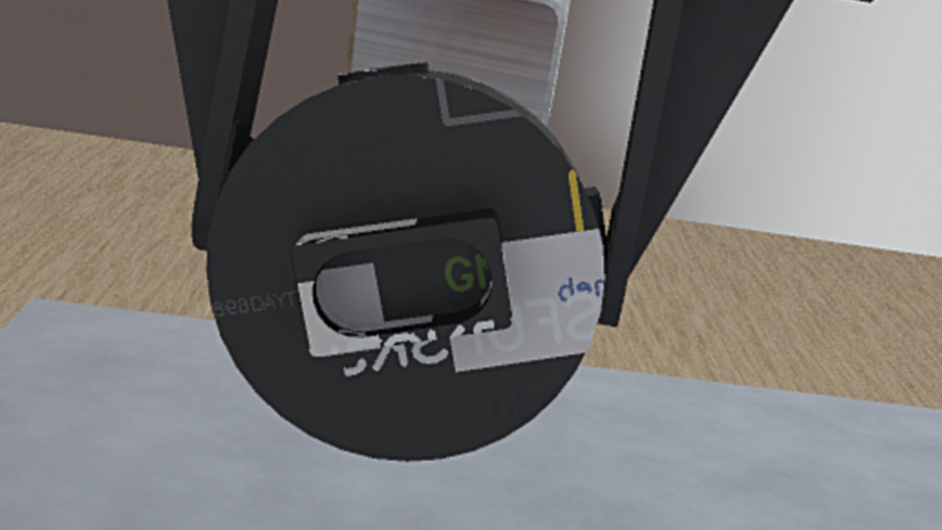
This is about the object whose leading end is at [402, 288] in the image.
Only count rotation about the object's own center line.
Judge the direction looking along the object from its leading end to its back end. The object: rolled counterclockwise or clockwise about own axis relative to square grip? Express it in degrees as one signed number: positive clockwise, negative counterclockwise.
-19
